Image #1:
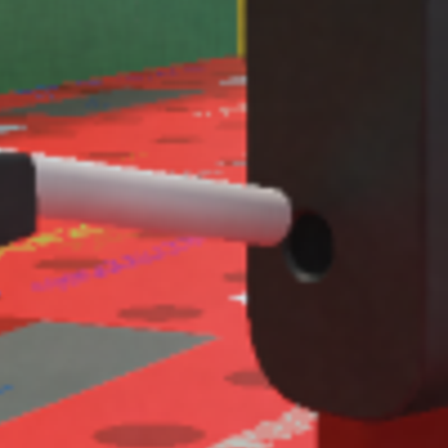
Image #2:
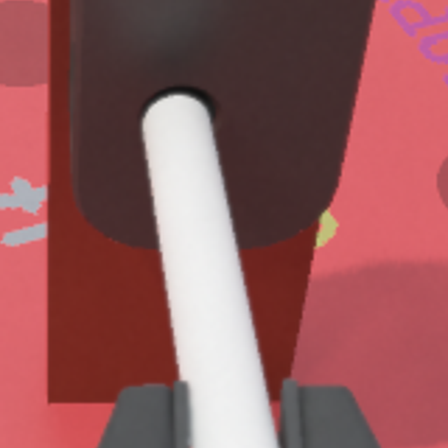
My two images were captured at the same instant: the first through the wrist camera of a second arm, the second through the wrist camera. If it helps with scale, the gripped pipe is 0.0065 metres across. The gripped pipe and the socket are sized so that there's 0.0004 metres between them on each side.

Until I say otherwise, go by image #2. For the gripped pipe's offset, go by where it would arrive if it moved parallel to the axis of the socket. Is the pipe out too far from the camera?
No

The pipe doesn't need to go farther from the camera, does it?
Yes, it does.

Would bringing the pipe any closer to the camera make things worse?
Yes

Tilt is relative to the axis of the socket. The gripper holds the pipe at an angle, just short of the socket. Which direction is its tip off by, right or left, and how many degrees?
Left, 3 degrees

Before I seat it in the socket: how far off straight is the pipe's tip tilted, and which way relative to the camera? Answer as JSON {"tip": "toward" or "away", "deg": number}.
{"tip": "away", "deg": 11}
